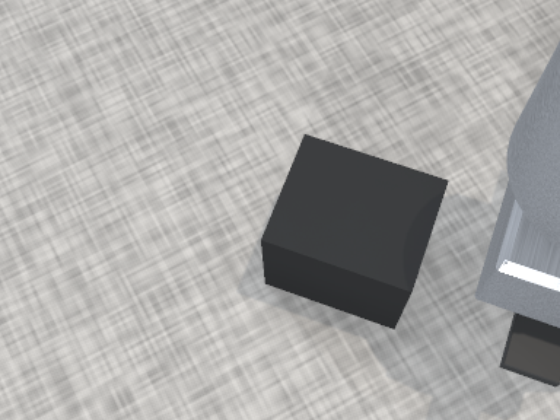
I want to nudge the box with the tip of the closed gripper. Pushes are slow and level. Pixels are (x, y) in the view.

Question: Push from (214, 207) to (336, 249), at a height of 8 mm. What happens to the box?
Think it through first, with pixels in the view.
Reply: In the view, it goes mostly right.
The center of mass is at (351, 235). Projected to the push's height, it's at (347, 252).
The push's line passes through the center of mass.
Pushing right, through the center of mass, slides it with almost no turn.
Answer: It slides along with almost no turn.
